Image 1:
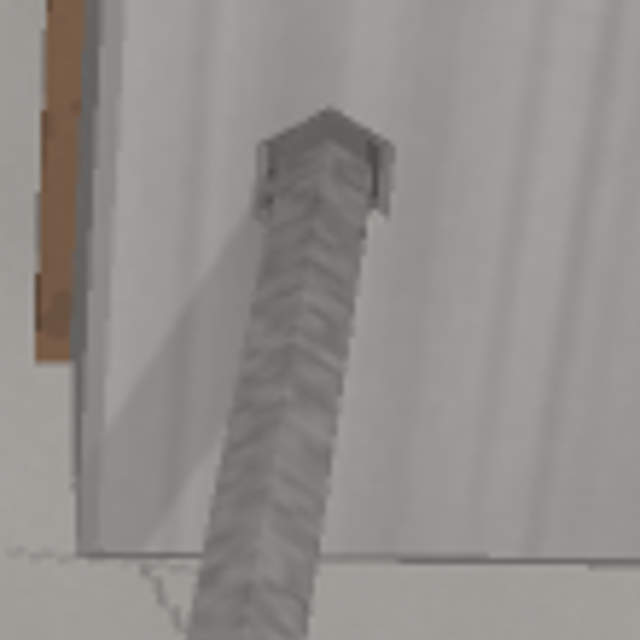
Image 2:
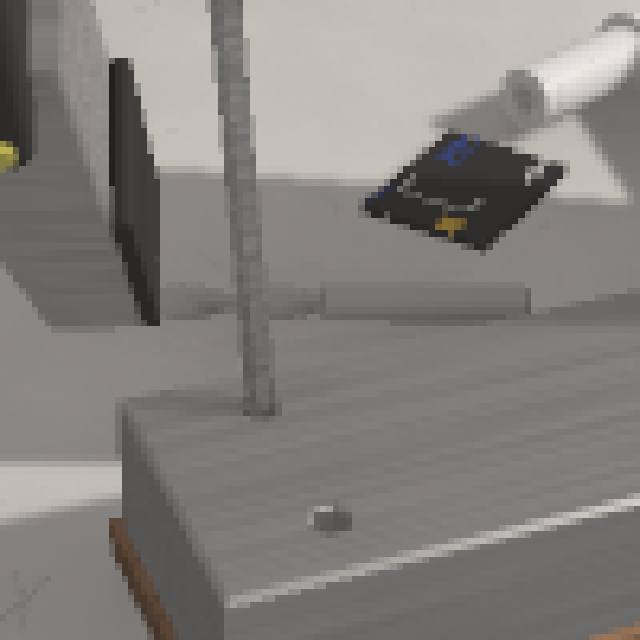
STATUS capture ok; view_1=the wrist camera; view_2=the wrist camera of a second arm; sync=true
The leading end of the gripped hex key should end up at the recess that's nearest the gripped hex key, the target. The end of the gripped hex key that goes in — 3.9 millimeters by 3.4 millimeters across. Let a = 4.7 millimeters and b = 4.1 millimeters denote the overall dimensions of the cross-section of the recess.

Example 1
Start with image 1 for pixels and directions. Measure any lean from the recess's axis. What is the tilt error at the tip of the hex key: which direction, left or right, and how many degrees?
Right, 9°
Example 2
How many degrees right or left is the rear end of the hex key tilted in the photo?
9° left.
